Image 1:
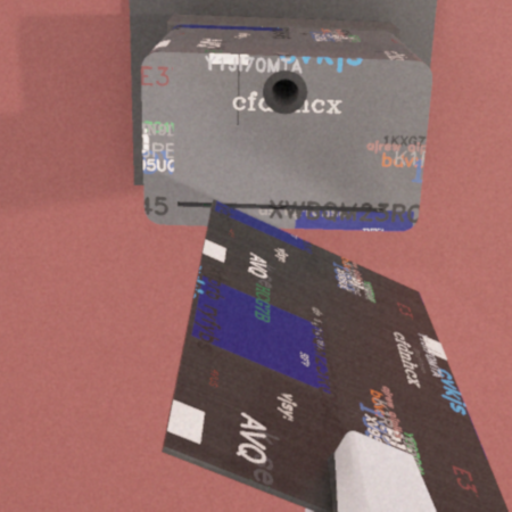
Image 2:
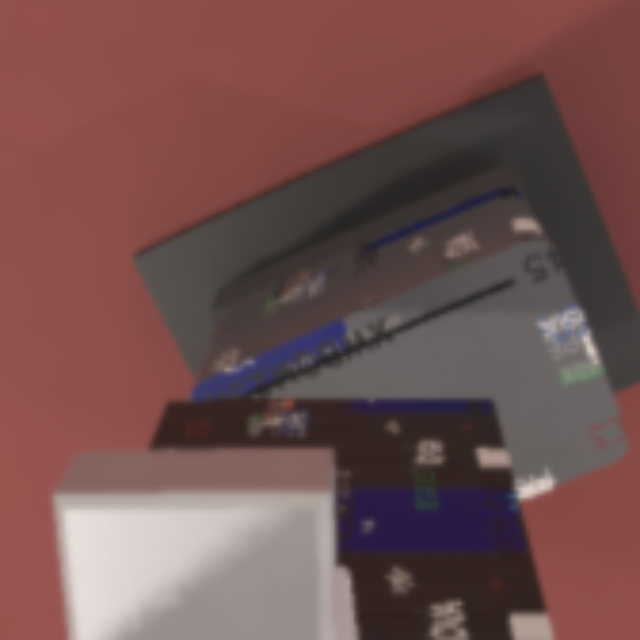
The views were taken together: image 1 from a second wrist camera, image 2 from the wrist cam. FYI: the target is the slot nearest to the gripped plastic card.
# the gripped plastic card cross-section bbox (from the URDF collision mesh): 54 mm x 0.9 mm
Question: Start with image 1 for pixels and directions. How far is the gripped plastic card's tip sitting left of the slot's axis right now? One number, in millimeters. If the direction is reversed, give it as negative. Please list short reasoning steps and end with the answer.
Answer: Tip at [317, 247], slot at [280, 207]
Gap along the axis ≈ 25.1 mm
Pushed straight in, it lands at [312, 208]
Its miss has a component of 31.2 px right
Scale that way ≈ 3.77 px/mm
Offset = 31.2 / 3.77 = 8.3 mm
Answer: -8.3

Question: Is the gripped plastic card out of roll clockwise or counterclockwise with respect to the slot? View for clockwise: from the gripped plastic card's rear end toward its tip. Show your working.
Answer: Across its tip, its midline runs from [218, 202] to [413, 290]
Matched to the slot, that would run from [208, 244] to [426, 250]
So it's rolled about 24° clockwise
Answer: Clockwise

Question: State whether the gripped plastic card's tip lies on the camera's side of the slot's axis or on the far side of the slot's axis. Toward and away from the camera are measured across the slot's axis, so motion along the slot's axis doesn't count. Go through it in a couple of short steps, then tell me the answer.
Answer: Image 1: tip at [317, 247], slot at [280, 207]
Image 2: tip at [330, 400], slot at [376, 339]
Let g be the gap along the axis, d the offset away from image 1's camera, and s the offset to the right in image 1
s ≈ 8.3 mm
In image 1 it looks 9.8 mm out along the axis: 0.36 g + 0.93 d - 0.05 s = 9.8
In image 2 it looks 10.0 mm out along the axis: 0.28 g - 0.82 d + 0.49 s = 10.0
Solving: g = 25.0 mm, d = 1.3 mm
Answer: Far side
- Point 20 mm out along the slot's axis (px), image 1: [281, 237]
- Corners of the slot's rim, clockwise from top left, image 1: [180, 201], [379, 207], [379, 212], [180, 206]
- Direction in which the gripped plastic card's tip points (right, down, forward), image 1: [-0.02, -0.32, 0.95]
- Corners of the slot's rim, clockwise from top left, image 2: [244, 392], [509, 279], [512, 286], [247, 399]
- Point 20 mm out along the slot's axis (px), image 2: [377, 372]
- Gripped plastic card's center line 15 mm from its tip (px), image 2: [327, 432]
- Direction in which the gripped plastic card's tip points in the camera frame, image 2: [0.01, -0.49, 0.87]
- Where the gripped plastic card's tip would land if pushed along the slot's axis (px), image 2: [333, 356]

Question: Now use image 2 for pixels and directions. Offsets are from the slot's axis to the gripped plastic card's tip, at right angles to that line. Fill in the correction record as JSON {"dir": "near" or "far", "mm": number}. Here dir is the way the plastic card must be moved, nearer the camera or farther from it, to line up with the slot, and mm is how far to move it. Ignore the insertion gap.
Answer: {"dir": "near", "mm": 3.5}

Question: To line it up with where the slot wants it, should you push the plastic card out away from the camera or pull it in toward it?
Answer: Pull in
